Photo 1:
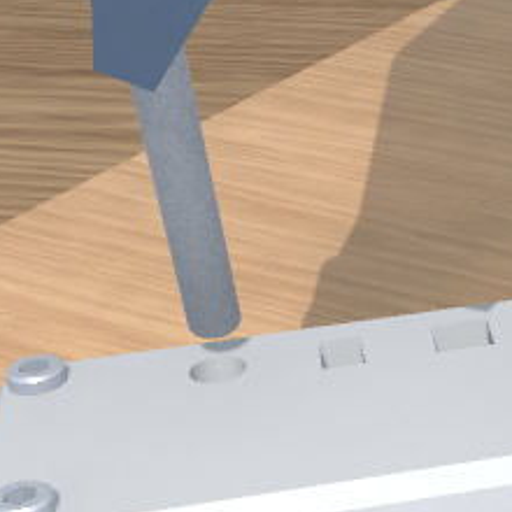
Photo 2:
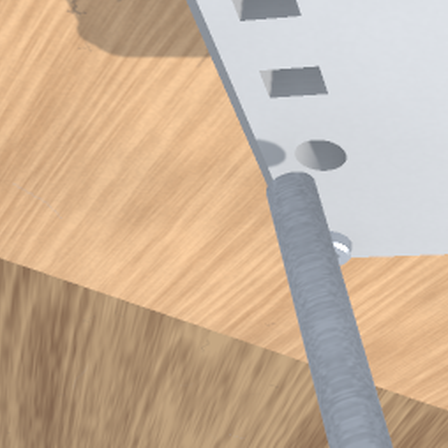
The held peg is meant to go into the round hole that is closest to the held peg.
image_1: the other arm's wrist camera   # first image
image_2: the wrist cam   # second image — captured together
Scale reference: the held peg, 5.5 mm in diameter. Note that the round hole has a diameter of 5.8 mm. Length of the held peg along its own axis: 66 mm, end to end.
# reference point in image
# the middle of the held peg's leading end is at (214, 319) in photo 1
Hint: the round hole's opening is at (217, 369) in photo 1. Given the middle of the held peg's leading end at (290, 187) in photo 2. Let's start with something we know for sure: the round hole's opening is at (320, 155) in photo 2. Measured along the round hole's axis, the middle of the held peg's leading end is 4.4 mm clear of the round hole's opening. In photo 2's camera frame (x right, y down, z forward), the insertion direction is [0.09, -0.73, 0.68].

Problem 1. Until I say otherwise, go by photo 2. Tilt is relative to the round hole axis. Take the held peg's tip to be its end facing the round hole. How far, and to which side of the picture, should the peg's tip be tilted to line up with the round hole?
18.5° to the right
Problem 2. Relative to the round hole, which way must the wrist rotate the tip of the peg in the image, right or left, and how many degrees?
Right, 18.5 degrees
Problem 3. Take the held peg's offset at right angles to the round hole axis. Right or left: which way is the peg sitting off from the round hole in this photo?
left
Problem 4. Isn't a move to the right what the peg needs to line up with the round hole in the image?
Yes
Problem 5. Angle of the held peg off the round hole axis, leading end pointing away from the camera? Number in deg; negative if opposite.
4.3
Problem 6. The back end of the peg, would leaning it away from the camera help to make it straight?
Yes
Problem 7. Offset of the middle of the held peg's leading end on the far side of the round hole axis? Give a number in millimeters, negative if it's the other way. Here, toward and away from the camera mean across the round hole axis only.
0.5
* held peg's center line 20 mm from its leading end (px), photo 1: (182, 178)
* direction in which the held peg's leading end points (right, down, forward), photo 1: [-0.03, 0.69, 0.72]
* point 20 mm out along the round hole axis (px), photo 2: (302, 320)
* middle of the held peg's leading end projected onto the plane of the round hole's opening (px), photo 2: (295, 155)
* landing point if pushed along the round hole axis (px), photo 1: (220, 356)
